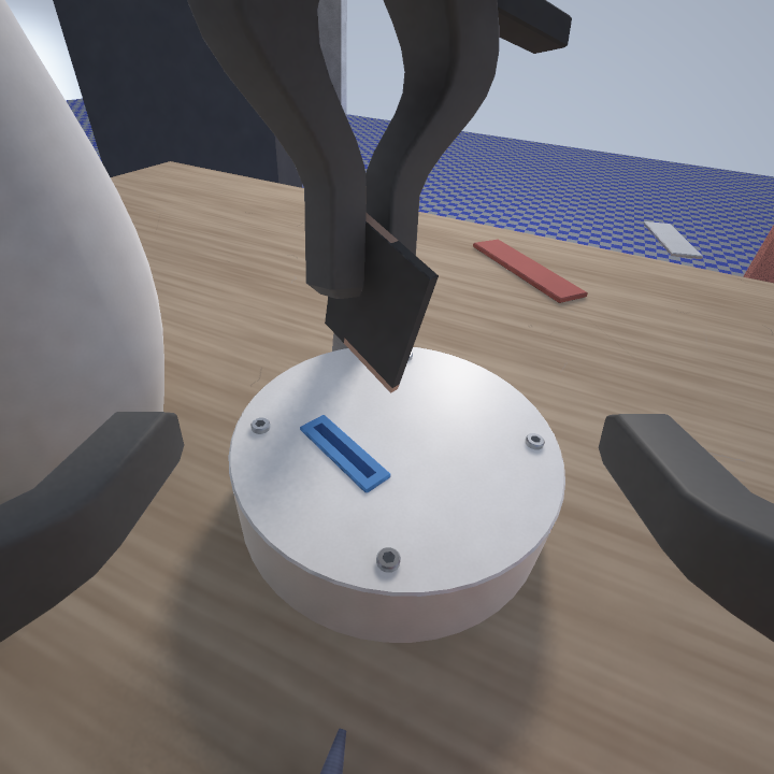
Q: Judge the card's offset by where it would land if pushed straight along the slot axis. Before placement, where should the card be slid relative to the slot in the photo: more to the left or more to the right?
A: It should be slid more to the left.
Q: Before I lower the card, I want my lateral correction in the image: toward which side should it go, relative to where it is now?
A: The left.
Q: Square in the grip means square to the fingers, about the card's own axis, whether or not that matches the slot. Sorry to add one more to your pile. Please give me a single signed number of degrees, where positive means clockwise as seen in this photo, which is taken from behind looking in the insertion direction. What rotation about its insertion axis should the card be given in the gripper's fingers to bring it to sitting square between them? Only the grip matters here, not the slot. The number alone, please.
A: 5.1
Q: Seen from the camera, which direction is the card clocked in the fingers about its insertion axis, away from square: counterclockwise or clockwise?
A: counterclockwise
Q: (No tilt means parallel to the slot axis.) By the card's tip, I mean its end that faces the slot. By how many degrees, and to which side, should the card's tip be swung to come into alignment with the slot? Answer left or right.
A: 7.1 degrees, right
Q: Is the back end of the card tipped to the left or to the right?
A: right
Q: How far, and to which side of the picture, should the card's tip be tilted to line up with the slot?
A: 7.1° to the right
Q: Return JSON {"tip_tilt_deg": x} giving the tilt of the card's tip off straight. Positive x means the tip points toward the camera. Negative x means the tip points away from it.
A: {"tip_tilt_deg": -14.1}
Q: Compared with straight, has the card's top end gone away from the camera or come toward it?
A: Toward
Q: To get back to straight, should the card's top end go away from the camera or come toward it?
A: Away
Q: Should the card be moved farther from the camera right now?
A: Yes
